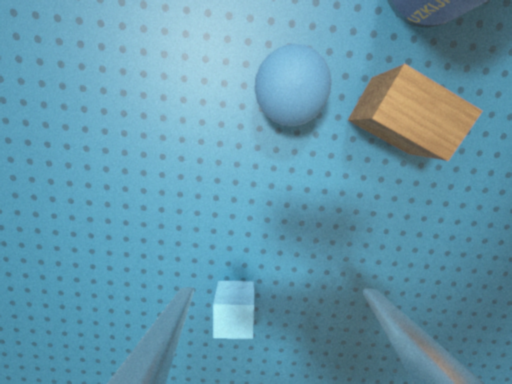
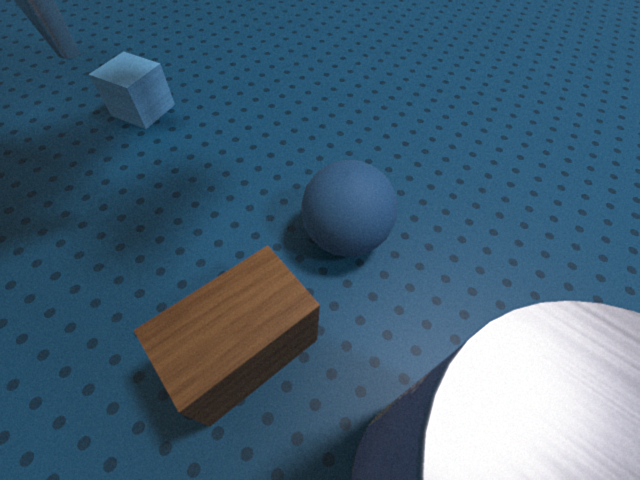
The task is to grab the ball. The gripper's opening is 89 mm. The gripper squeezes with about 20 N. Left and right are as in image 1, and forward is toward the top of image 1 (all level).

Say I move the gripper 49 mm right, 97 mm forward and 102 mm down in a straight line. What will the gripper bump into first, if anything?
The block
